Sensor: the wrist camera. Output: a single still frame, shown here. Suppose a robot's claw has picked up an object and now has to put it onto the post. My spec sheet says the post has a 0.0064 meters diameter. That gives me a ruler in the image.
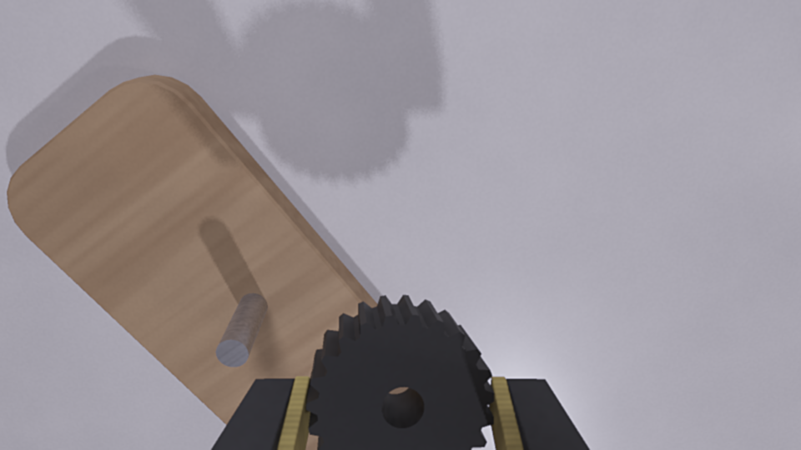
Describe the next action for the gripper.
Tilt the object's rear end 15° to the far side, pivoting on its leading end. Shift the object 30.6 mm left and 9.0 mm to the far side. Then slide it straight on.
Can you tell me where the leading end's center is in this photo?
[395, 375]
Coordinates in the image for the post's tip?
[232, 353]
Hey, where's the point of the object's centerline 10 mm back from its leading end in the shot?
[400, 398]
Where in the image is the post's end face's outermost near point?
[234, 340]
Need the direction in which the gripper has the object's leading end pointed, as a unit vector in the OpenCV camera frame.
[-0.10, -0.11, 0.99]
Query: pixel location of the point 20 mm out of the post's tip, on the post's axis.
[200, 423]
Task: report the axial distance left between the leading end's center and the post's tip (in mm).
9.9 mm
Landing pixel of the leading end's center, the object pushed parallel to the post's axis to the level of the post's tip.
[394, 345]
